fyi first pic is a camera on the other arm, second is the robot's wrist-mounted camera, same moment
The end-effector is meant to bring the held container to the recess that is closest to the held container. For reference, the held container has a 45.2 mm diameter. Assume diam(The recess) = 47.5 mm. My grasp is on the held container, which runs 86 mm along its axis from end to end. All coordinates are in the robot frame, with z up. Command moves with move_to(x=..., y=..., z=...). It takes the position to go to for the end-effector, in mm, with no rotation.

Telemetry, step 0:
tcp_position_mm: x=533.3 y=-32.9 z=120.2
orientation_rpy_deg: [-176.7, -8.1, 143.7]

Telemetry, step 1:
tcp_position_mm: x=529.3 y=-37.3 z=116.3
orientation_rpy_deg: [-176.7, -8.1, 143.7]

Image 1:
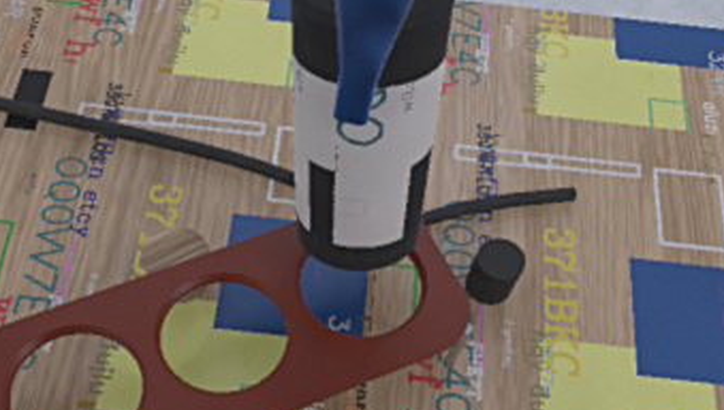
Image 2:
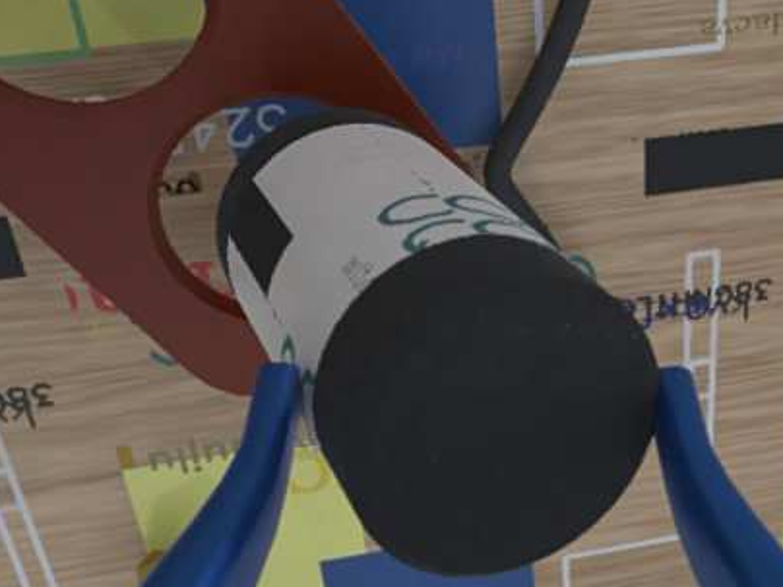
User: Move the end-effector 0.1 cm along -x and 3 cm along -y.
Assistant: move_to(x=528.3, y=-67.3, z=116.3)
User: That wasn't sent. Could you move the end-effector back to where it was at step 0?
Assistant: move_to(x=533.3, y=-32.9, z=120.2)
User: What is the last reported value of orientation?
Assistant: [-176.7, -8.1, 143.7]
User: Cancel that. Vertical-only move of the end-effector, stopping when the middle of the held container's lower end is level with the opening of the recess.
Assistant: move_to(x=529.3, y=-37.3, z=101.4)
